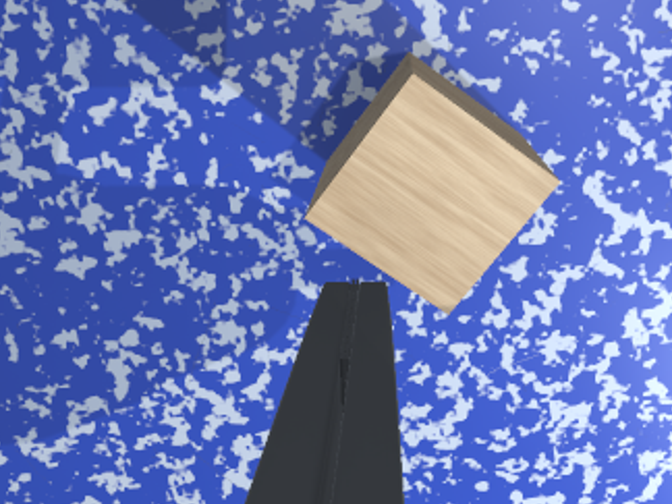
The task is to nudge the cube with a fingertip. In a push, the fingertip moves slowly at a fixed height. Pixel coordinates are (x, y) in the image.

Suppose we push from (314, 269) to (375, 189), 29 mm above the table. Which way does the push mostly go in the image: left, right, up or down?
up

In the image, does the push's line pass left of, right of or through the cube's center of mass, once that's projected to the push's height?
Left of it

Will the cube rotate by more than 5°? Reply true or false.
true
